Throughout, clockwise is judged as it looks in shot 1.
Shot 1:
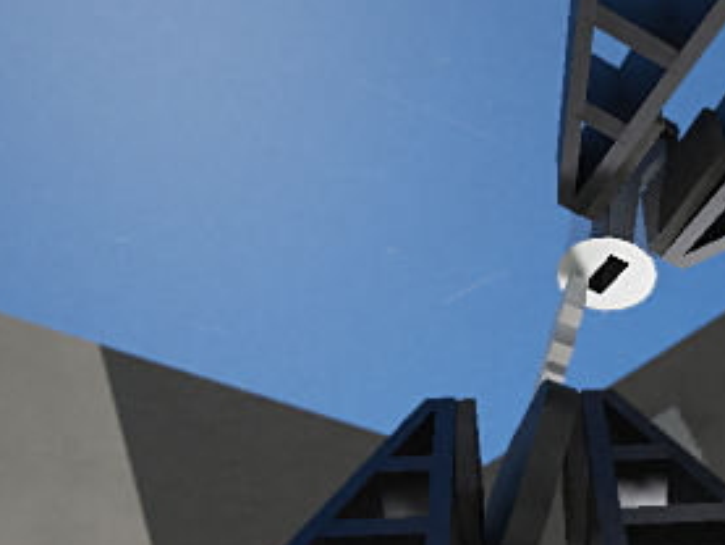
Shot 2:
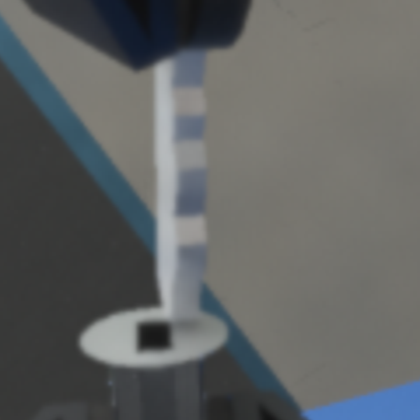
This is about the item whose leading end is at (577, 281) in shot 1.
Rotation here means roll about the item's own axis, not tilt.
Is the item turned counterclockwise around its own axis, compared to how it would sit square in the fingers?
no
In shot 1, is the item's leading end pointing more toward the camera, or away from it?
away
